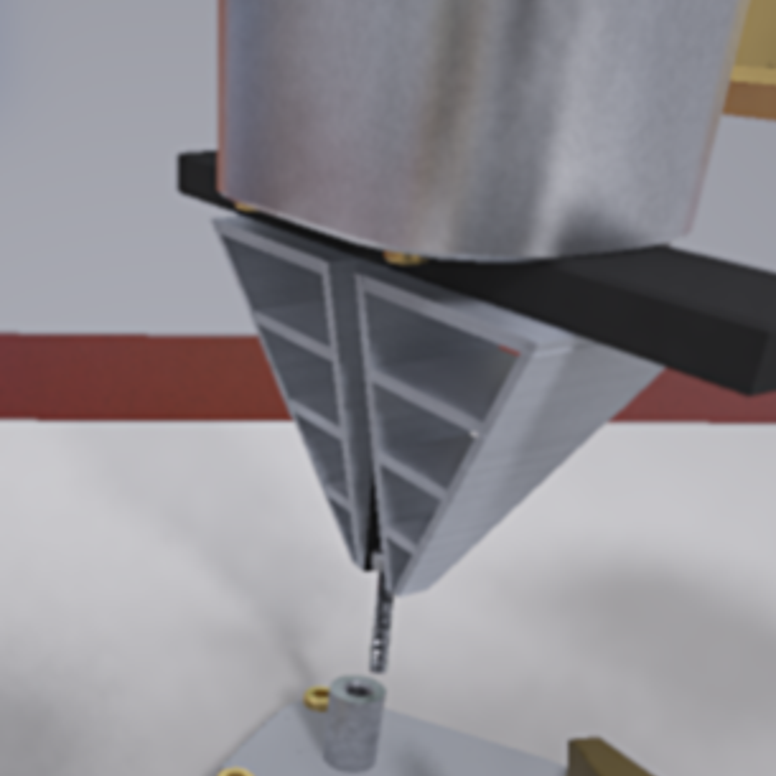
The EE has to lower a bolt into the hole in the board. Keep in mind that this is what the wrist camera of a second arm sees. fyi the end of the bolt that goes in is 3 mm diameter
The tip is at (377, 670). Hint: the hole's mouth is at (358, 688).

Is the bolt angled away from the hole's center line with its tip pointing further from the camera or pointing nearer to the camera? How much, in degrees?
nearer, 3°
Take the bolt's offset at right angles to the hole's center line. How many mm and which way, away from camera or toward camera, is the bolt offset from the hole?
2 mm away from the camera.
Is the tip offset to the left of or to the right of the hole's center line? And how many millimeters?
right, 3 mm
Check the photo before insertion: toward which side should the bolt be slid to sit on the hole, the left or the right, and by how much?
The left, 3 mm
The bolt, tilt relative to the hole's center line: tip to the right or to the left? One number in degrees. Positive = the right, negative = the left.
2
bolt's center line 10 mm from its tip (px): (383, 612)
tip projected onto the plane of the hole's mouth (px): (375, 684)
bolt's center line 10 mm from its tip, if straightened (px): (385, 613)
